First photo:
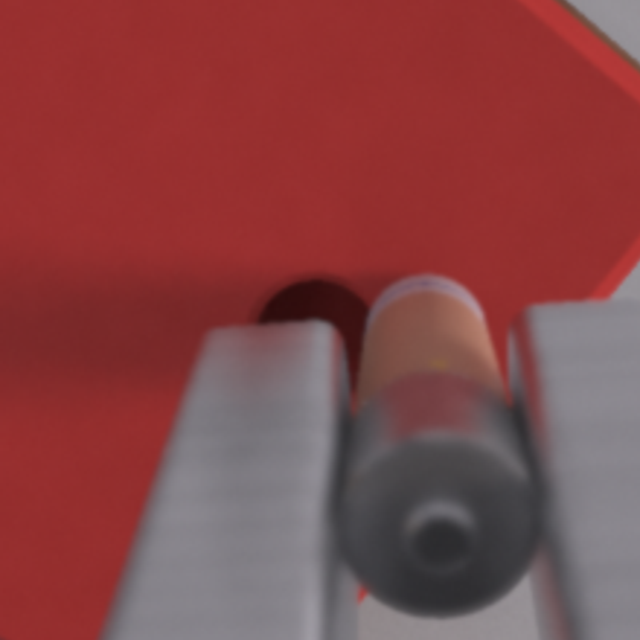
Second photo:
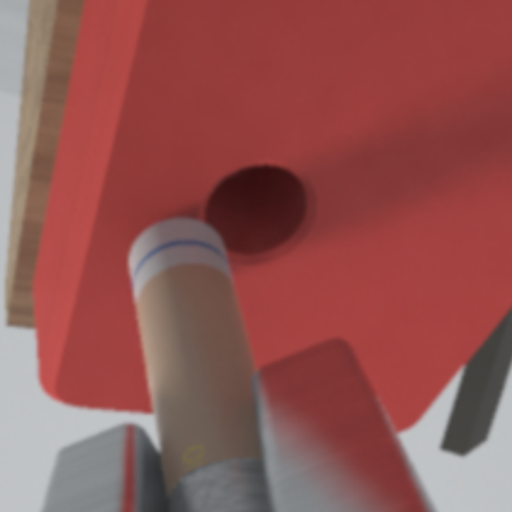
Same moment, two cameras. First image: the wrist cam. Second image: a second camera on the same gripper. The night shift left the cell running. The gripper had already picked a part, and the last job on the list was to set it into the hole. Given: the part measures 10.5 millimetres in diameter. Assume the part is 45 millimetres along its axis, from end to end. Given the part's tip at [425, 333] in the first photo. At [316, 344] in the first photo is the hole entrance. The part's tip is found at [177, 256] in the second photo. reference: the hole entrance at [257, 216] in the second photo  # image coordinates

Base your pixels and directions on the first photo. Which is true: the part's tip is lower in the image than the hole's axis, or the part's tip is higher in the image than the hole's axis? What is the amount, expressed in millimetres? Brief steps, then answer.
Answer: Tip at [425, 333], hole at [316, 344]
Gap along the axis ≈ 0.2 mm
Pushed straight in, it lands at [425, 333]
Its miss has a component of 10.7 px toward the top of the picture
Scale that way ≈ 11.01 px/mm
Offset = 10.7 / 11.01 = 1.0 mm
Final answer: higher, 1.0 mm

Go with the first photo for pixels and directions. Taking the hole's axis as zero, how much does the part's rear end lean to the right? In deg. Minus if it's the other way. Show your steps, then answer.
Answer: Tip at [425, 333]
30 mm back along its center line: [433, 443]
If it were straight, that would be at [433, 443]
The difference has a component of 0.0 px to the left
At about 15.83 px/mm, that's 0.0 / 15.83 = 0.0 mm
Its rear end leans asin(0.0 / 30) = 0° that way
Final answer: 0
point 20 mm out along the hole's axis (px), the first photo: [295, 411]
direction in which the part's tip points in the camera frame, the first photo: [-0.03, -0.34, 0.94]
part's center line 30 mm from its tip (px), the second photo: [224, 478]
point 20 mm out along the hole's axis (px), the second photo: [300, 352]
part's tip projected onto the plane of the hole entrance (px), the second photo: [176, 255]
